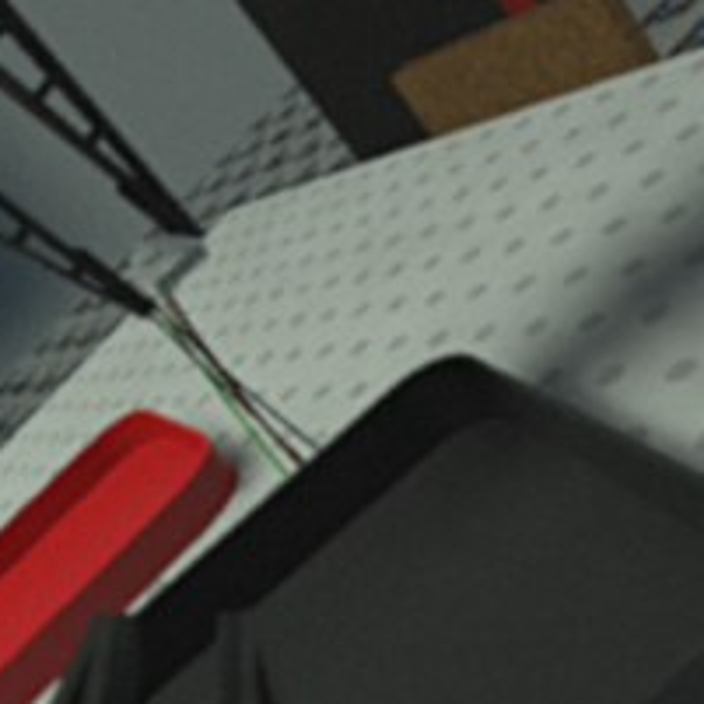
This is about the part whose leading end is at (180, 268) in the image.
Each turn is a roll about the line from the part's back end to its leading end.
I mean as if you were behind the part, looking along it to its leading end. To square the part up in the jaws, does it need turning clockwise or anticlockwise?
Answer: clockwise

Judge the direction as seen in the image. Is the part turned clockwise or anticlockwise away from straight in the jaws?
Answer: clockwise

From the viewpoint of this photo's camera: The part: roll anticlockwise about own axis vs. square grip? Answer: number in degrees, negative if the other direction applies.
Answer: -11.0
